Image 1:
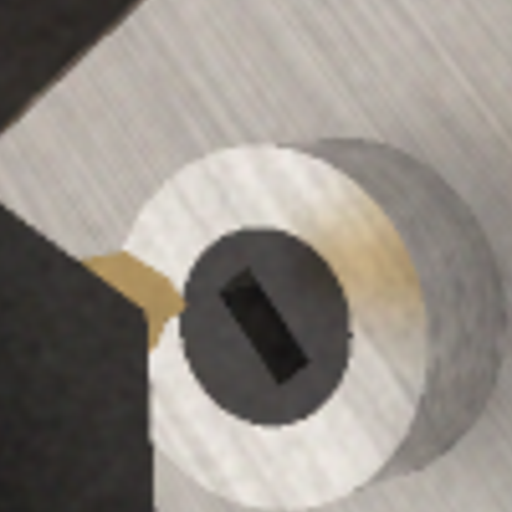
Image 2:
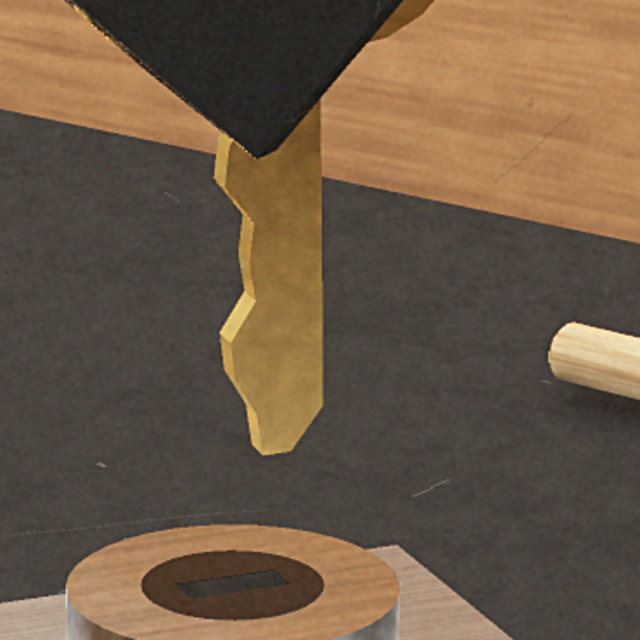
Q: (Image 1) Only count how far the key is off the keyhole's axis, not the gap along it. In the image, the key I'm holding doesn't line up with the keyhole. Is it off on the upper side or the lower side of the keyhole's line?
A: upper
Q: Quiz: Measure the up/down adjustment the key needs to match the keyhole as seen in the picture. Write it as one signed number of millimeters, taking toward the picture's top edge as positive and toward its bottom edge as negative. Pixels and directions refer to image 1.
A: -2.6 mm
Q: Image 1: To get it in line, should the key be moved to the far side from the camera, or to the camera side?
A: To the camera side, 0.9 mm.
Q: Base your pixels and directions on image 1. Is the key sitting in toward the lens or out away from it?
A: out
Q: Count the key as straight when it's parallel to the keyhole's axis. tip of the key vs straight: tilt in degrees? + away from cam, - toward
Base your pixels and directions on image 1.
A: +2°
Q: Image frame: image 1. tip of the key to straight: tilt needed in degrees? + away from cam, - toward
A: -2°
